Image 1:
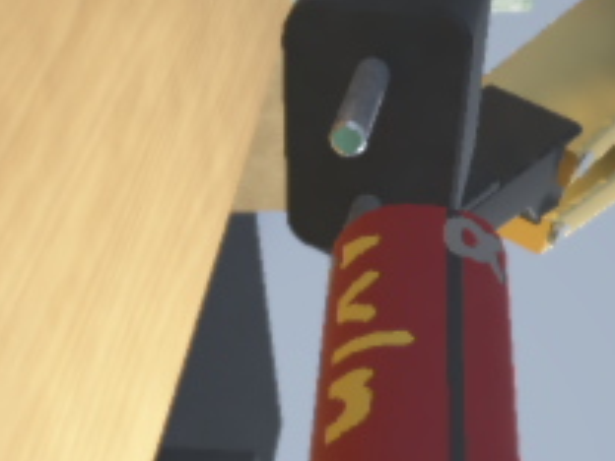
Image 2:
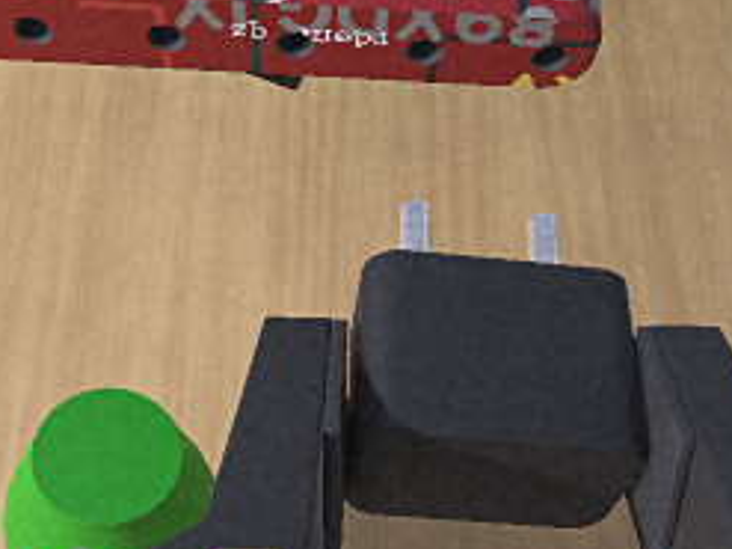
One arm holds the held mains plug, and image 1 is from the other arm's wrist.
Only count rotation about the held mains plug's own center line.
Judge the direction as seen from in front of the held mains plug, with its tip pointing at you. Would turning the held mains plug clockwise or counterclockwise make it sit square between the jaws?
Clockwise
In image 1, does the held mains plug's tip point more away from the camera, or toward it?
Toward
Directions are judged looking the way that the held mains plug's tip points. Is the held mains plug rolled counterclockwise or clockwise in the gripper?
Clockwise
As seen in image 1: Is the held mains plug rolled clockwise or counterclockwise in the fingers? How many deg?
Counterclockwise, 7°
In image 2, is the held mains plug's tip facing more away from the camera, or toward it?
Away
